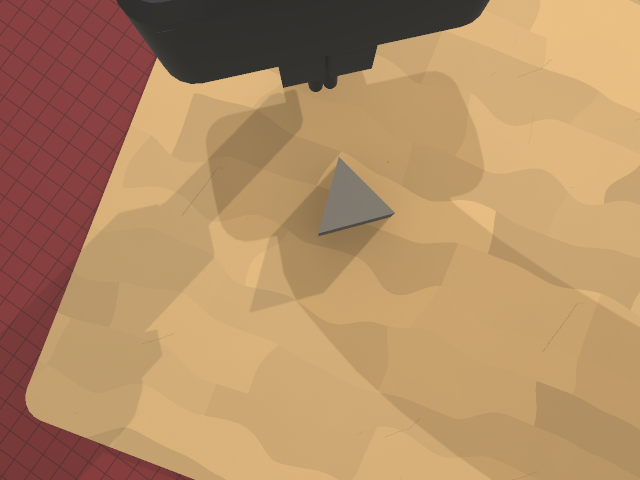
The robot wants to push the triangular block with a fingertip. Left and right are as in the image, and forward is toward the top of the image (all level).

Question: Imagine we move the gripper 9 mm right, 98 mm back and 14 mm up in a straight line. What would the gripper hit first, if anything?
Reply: The triangular block
